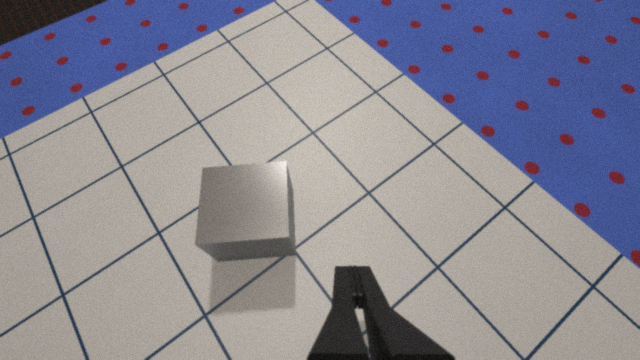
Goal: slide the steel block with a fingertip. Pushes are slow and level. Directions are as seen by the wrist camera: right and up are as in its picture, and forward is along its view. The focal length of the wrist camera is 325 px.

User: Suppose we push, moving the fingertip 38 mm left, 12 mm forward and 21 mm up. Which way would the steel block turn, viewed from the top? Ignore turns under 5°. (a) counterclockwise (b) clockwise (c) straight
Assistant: b
